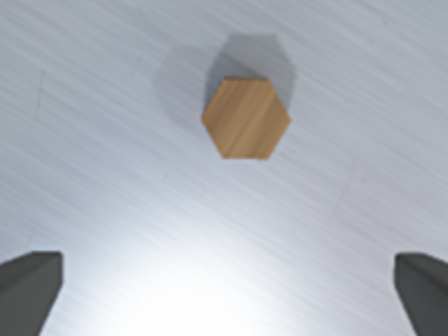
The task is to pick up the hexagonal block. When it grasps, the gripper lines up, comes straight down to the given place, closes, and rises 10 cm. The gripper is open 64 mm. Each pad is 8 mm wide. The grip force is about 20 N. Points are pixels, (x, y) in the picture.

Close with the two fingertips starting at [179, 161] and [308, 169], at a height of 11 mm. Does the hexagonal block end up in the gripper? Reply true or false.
false
